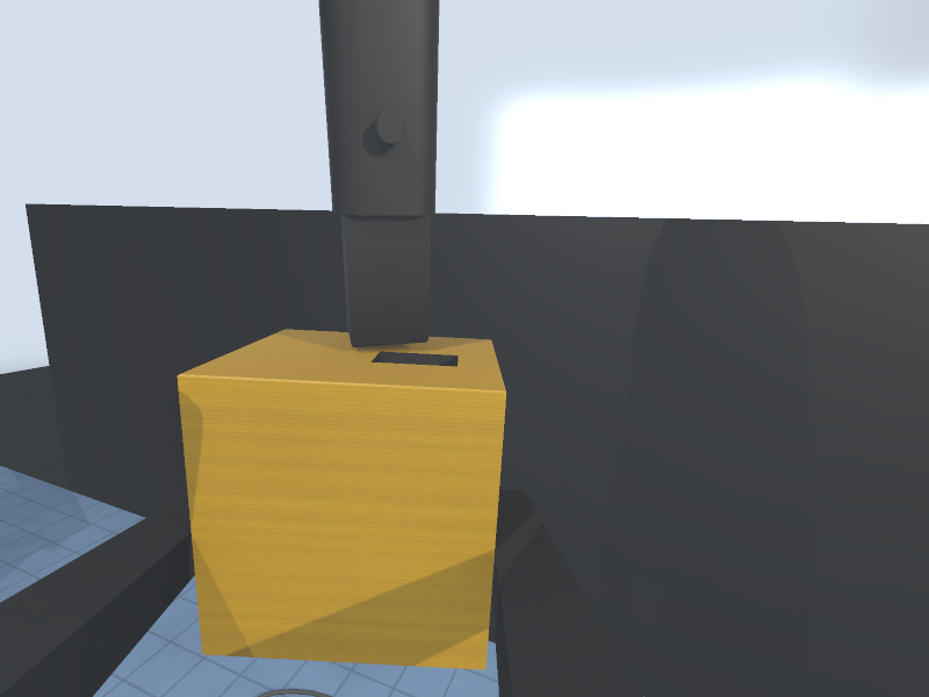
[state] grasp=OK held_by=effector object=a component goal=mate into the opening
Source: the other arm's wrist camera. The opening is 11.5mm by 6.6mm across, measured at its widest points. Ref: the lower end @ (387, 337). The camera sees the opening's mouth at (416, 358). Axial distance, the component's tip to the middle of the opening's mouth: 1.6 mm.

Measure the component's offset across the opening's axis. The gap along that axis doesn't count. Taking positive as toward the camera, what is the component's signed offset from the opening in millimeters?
-6.4 mm
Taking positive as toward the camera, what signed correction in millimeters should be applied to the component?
+6.4 mm
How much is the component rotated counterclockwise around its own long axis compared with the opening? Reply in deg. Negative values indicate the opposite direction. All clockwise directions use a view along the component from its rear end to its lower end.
19
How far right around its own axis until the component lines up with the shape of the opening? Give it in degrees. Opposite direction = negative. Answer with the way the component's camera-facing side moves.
-19
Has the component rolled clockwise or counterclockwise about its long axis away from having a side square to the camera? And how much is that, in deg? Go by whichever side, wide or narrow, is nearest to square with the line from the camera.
Counterclockwise, 9°
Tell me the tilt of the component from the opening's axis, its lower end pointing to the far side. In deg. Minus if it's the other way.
11
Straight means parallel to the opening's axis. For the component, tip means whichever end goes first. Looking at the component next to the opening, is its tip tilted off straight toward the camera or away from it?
Its tip is tilted off away from the camera.
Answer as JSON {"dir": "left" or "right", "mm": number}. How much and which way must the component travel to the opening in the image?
{"dir": "right", "mm": 4.3}
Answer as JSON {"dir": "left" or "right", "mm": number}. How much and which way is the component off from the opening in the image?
{"dir": "left", "mm": 4.3}
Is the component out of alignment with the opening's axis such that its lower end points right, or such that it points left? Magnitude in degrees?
Right, 2°
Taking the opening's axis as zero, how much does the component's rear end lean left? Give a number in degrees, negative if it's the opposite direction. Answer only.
2
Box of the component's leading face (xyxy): [349, 328, 426, 347]
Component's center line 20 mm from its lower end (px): (384, 198)
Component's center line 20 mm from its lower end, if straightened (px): (389, 198)
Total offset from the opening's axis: 7.7 mm
